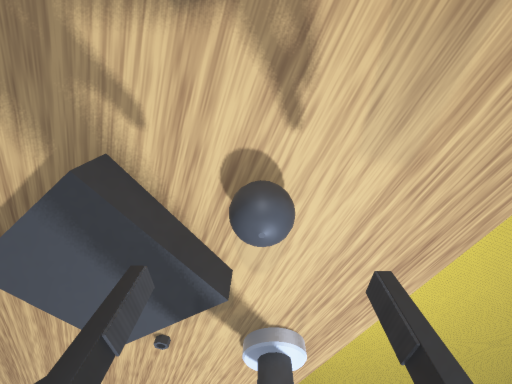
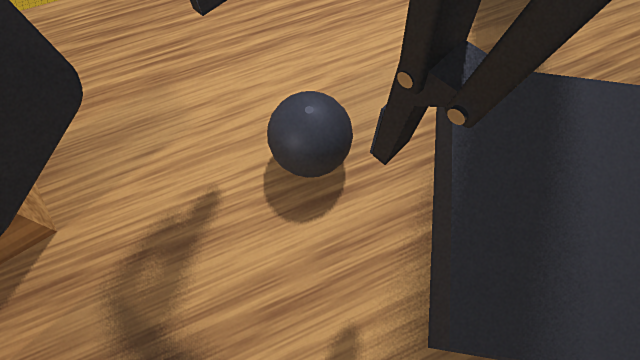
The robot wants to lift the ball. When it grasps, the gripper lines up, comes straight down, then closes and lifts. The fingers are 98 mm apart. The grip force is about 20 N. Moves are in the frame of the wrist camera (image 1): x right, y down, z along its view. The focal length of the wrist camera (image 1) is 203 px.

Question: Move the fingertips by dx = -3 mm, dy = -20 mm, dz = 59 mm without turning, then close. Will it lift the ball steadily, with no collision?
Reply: Yes

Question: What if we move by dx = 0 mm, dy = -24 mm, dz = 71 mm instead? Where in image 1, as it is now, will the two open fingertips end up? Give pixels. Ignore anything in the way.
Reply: (196, 210) and (319, 212)

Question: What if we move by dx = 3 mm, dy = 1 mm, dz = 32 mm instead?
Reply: (183, 256) and (344, 260)

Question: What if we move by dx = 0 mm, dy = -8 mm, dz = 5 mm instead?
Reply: (156, 256) and (363, 260)

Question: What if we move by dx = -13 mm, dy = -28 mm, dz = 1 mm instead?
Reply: (124, 215) and (340, 219)
